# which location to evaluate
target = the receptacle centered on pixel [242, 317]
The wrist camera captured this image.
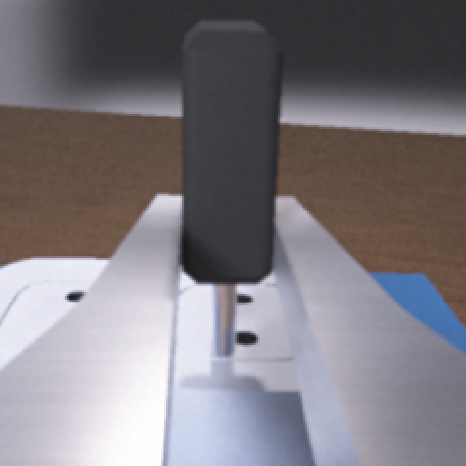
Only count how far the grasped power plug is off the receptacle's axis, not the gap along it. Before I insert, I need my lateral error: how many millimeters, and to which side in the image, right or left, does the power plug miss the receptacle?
4 mm, left
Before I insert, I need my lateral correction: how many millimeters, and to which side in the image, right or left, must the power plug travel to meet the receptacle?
4 mm, right
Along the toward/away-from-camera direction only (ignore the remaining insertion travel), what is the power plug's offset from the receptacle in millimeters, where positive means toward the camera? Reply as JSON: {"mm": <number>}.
{"mm": 15}
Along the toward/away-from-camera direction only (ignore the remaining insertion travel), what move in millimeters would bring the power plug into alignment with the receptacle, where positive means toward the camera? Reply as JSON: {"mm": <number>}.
{"mm": -15}
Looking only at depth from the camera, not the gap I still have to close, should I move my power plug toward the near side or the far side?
Toward the far side.
